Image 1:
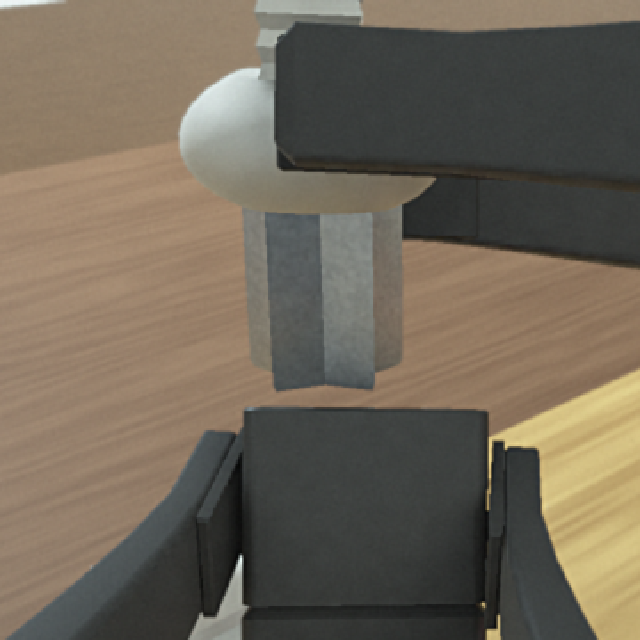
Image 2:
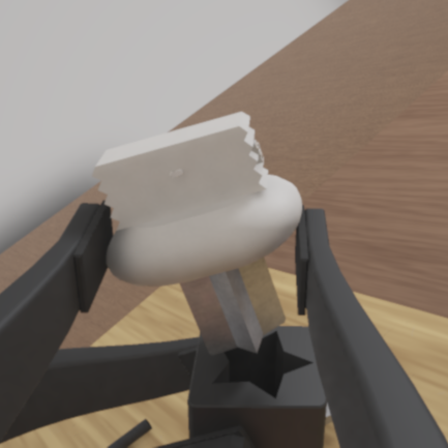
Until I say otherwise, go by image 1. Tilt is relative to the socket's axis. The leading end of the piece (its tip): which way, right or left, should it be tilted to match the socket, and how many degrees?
Left, 1.9°

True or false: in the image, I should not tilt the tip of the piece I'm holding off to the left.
False

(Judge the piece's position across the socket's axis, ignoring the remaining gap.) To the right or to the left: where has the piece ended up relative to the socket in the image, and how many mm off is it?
To the left, 5 mm

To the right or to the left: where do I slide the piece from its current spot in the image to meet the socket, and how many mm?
To the right, 5 mm

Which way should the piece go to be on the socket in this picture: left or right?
right

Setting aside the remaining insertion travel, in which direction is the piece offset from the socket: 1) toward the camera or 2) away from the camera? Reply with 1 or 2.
1

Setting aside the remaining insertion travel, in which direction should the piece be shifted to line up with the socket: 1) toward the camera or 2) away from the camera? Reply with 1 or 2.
2

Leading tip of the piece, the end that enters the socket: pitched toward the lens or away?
Away

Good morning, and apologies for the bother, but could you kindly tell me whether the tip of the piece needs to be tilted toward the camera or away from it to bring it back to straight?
Toward

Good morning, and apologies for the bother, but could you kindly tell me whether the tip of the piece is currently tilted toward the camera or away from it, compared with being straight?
Away
